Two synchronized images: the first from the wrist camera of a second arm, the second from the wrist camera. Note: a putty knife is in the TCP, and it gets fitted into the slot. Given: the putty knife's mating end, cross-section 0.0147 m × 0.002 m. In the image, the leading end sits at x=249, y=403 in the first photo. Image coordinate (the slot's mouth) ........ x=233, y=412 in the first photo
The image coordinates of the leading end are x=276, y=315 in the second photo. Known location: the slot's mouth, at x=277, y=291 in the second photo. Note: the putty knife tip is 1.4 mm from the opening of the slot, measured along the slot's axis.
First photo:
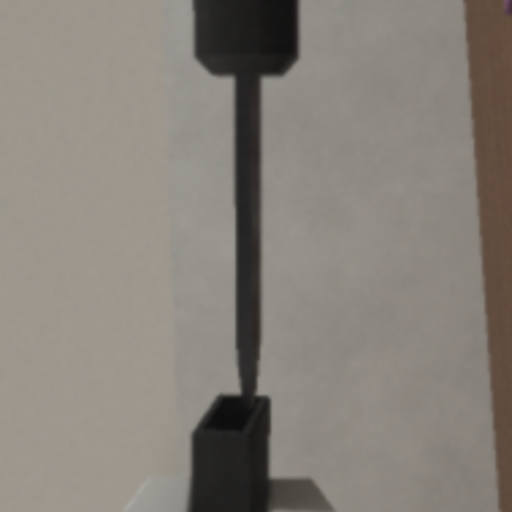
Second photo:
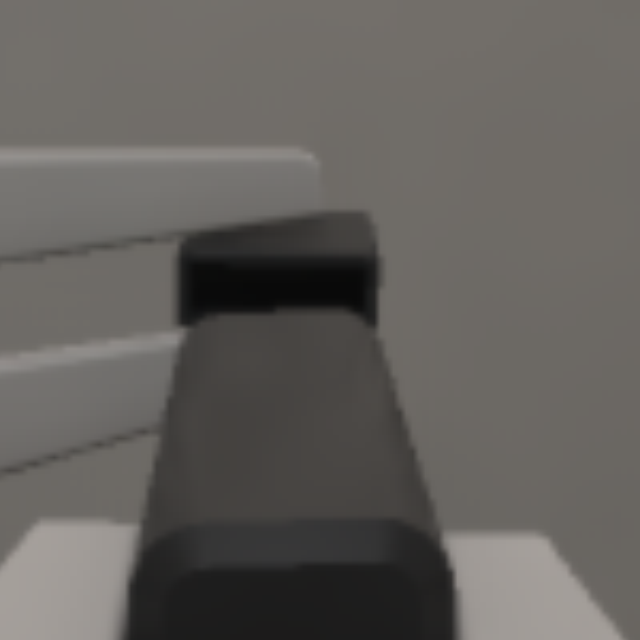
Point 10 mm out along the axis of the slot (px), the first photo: x=234, y=340
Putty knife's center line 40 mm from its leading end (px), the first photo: x=248, y=92
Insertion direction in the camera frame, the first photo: [-0.01, 0.94, 0.35]
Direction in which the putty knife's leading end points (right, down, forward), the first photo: [0.01, 0.94, 0.33]
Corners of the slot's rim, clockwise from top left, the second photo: x=189, y=263, x=366, y=266, x=365, y=319, x=189, y=315
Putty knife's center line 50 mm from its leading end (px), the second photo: x=280, y=394
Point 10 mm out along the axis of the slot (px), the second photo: x=276, y=306
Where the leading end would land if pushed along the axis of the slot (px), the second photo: x=276, y=313
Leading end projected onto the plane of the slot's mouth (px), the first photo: x=249, y=413
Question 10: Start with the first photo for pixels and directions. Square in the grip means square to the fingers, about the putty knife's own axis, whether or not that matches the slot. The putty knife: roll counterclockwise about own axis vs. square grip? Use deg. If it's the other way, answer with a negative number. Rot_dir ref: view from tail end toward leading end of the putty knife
+4
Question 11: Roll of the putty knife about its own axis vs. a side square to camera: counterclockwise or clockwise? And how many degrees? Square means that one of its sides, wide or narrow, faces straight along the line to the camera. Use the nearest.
Clockwise, 5 deg
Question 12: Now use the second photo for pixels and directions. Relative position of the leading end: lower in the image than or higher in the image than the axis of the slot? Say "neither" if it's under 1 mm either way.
Lower
